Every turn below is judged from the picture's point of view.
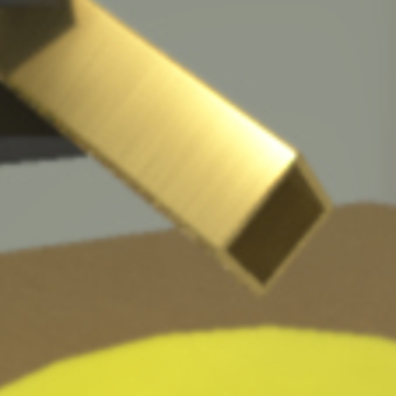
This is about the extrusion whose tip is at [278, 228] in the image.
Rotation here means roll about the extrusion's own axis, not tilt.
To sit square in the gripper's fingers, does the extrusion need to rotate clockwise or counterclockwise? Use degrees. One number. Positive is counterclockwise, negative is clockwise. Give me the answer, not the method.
-30

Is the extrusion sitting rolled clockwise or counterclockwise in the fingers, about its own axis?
Counterclockwise

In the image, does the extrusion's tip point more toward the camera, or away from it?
Toward
